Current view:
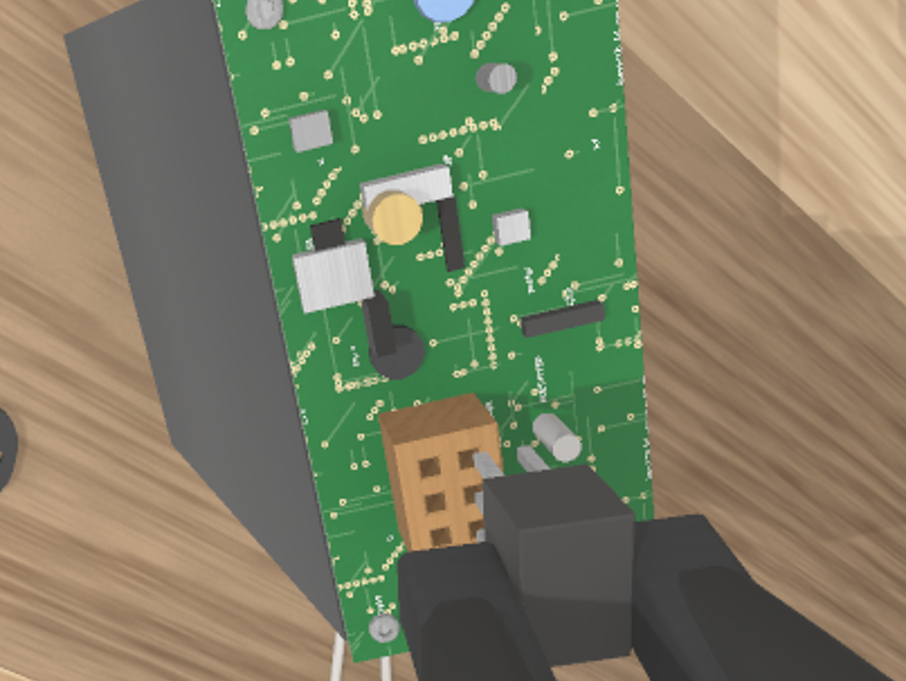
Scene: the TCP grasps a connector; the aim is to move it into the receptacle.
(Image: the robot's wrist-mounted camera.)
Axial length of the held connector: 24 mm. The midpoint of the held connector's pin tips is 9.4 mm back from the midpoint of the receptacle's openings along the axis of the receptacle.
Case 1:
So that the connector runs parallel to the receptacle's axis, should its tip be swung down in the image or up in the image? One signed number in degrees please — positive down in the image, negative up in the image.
1
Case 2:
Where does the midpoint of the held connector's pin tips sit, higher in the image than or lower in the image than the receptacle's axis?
higher
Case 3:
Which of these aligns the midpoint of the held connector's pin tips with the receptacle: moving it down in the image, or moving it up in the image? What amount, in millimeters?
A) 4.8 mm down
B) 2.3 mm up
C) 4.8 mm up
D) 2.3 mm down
A
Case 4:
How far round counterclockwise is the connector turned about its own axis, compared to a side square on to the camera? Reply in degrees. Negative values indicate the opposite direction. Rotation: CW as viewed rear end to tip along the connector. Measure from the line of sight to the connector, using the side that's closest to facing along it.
-30
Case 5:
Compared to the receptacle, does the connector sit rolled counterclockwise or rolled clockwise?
clockwise
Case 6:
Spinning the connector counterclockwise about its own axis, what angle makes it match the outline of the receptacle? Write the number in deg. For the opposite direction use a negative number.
5
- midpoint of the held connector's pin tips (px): (502, 494)
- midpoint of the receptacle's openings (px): (456, 499)
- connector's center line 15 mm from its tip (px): (545, 552)
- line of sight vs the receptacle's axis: 28 degrees
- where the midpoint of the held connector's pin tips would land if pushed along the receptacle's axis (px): (482, 464)
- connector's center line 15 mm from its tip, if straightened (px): (541, 550)
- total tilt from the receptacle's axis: 2 degrees
